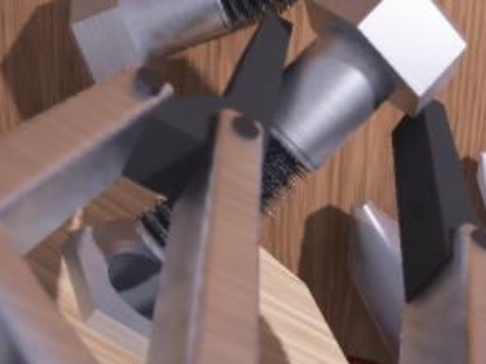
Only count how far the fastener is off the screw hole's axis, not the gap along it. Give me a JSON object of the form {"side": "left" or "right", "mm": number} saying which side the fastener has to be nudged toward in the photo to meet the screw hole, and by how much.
{"side": "right", "mm": 2}
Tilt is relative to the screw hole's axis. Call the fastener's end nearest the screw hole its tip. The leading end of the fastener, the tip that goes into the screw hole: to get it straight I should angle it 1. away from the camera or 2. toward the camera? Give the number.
1
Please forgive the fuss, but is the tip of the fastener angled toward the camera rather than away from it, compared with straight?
Yes
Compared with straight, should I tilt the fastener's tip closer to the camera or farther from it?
Farther from the camera.
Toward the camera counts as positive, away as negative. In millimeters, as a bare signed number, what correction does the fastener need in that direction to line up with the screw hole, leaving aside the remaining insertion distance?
-5
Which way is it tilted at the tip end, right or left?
left
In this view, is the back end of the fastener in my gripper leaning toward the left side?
No
